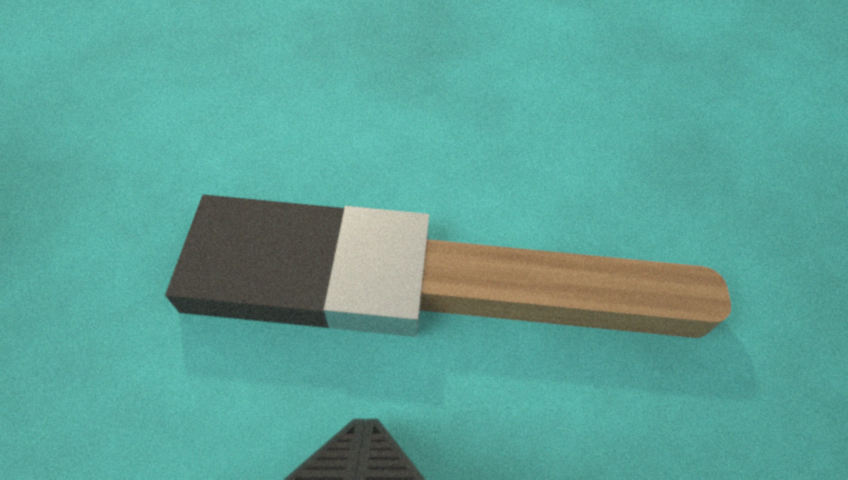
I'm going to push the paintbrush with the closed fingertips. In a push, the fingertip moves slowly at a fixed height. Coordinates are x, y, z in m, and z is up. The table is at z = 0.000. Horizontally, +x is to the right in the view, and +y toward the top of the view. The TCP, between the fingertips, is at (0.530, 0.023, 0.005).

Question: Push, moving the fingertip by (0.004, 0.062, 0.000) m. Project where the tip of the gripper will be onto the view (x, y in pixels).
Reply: (390, 236)

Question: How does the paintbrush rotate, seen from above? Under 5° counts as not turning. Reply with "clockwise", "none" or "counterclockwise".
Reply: clockwise
